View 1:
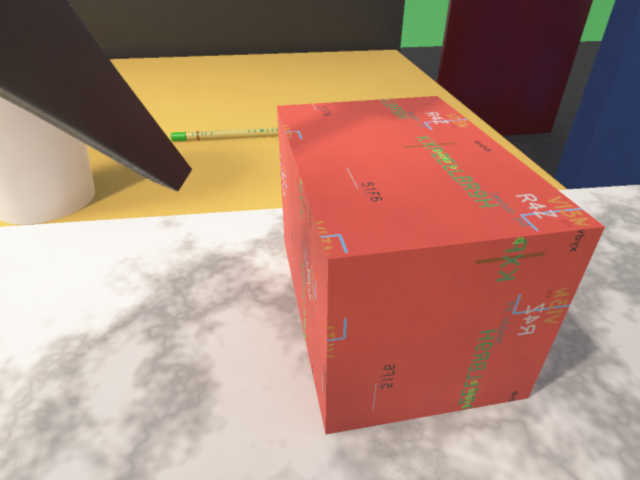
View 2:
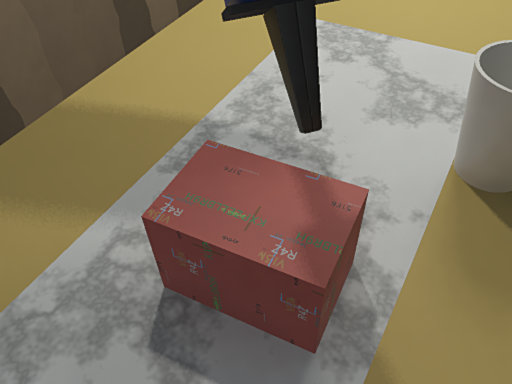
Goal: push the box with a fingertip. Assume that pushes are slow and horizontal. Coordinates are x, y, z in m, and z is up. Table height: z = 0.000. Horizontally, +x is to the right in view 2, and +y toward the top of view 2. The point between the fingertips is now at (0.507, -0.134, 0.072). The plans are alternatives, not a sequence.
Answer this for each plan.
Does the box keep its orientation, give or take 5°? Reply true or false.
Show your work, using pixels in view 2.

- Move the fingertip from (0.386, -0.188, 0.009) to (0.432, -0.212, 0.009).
Center of mass: (258, 241)
Path: (146, 250) to (206, 277)
Looking along the push, its line passes 0.024 m right of the center of mass.
Pushing on the right turns it counterclockwise.
Answer: false

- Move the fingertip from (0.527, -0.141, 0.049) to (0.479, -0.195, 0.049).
Center of mass: (258, 241)
Path: (337, 162) to (273, 219)
Looking along the push, its line passes 0.001 m left of the center of mass.
That leaves almost no lever to turn it.
Answer: true
